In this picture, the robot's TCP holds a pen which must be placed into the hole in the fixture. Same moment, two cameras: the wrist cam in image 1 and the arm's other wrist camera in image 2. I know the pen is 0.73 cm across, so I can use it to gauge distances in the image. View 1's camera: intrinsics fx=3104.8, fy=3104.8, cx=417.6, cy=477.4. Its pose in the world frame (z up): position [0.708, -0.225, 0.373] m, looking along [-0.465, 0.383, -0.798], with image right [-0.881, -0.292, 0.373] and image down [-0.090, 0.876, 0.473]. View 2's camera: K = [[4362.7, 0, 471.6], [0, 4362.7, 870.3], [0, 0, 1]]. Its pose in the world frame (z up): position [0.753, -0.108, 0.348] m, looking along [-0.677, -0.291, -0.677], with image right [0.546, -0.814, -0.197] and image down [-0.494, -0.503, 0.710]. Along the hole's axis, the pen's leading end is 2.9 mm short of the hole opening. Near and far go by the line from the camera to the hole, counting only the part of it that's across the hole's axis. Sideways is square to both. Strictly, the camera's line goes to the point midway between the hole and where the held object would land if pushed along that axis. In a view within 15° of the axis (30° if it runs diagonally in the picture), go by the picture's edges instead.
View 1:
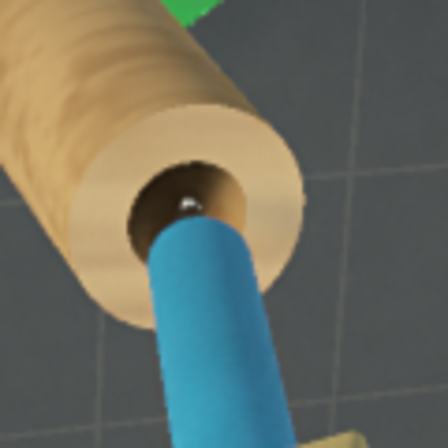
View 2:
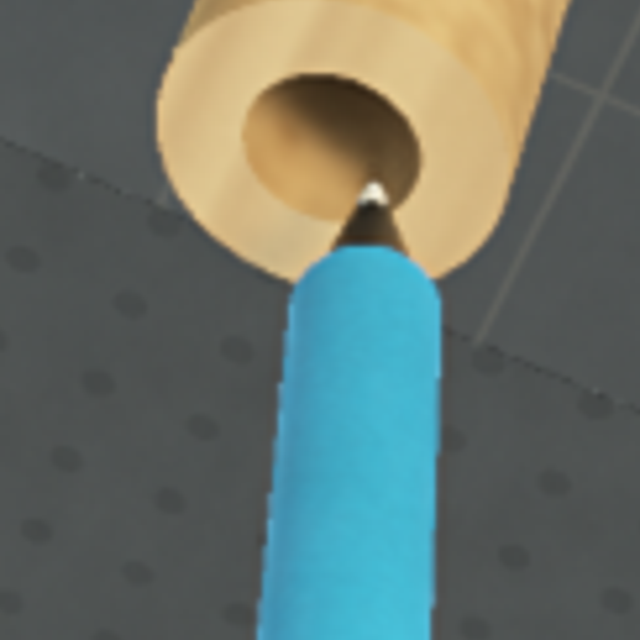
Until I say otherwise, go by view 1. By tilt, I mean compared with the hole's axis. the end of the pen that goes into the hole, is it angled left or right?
right
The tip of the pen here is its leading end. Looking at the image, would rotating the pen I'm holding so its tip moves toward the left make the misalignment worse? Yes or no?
No
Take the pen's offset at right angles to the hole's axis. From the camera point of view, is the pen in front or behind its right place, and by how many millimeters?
In front, 2.7 mm
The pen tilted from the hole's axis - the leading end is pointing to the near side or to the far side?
far side
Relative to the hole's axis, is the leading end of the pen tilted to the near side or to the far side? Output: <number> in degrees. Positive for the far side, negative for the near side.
14
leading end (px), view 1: [188, 203]
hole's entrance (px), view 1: [187, 219]
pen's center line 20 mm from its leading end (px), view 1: [206, 298]
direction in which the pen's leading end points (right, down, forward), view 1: [-0.13, -0.40, 0.91]
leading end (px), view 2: [373, 189]
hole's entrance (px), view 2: [331, 149]
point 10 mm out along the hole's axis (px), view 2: [287, 270]
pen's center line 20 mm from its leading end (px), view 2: [361, 376]
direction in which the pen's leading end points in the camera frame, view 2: [0.01, -0.57, 0.82]
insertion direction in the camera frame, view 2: [0.20, -0.71, 0.68]
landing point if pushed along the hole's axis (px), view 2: [385, 155]
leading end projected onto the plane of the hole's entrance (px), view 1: [176, 188]
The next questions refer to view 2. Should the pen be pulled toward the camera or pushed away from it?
pushed
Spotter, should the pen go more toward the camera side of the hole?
No
